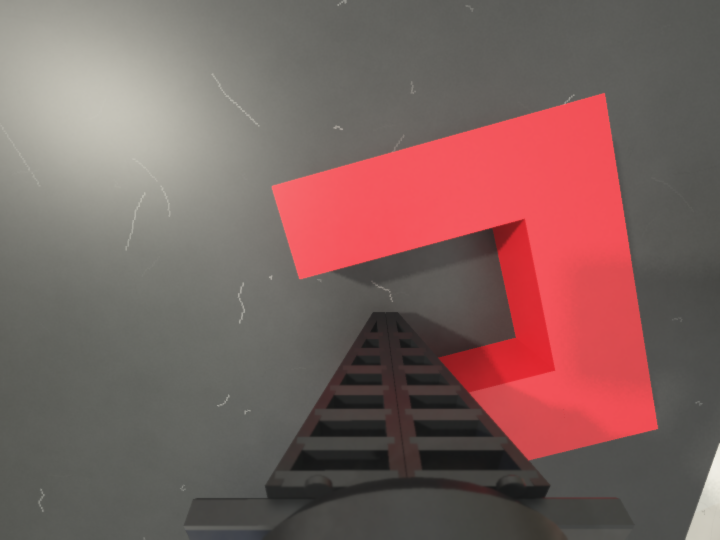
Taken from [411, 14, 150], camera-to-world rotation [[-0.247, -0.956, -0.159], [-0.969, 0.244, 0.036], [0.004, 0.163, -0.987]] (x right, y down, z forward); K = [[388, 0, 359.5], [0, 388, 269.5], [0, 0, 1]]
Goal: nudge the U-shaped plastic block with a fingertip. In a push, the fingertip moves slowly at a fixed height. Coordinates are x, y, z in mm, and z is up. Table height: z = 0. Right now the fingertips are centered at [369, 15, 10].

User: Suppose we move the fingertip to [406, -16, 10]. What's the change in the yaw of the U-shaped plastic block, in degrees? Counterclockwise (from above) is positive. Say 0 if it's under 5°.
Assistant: -12

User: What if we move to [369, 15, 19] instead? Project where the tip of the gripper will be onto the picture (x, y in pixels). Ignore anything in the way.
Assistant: [386, 324]
